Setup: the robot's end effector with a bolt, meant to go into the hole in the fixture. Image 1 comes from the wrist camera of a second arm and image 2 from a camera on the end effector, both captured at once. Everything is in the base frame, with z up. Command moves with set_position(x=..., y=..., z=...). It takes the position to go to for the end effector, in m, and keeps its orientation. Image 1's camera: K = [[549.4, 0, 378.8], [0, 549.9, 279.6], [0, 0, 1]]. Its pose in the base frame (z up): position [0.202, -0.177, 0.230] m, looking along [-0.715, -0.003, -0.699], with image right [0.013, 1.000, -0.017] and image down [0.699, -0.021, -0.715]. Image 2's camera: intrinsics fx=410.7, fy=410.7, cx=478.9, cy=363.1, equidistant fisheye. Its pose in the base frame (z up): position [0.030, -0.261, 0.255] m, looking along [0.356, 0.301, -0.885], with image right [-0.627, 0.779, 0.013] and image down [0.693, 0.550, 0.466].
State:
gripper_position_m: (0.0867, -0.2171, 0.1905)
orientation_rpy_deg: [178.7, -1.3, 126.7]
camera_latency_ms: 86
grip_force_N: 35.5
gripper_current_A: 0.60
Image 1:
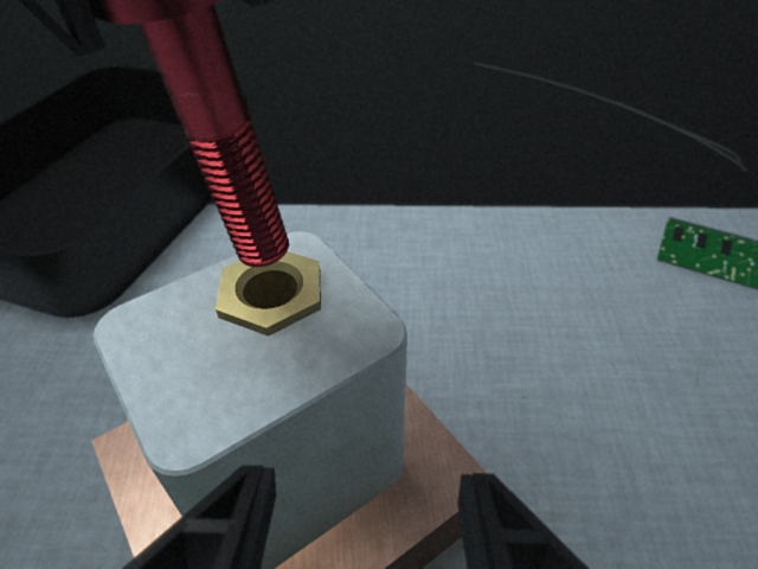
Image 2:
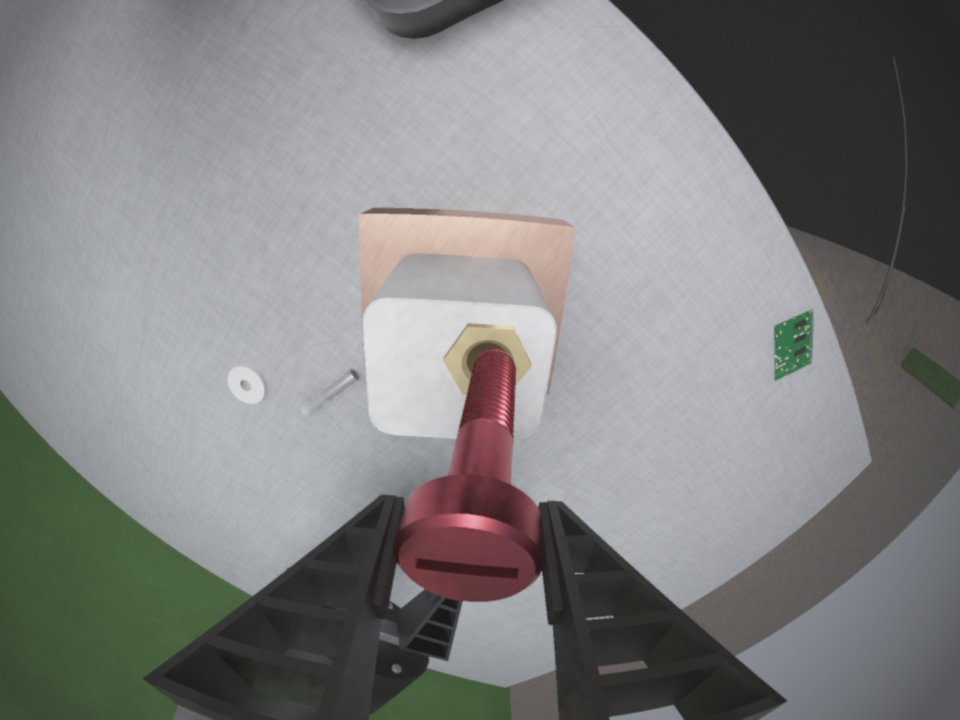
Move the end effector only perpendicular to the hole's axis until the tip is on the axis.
set_position(x=0.0908, y=-0.2165, z=0.1905)
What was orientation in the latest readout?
[178.7, -1.3, 126.7]
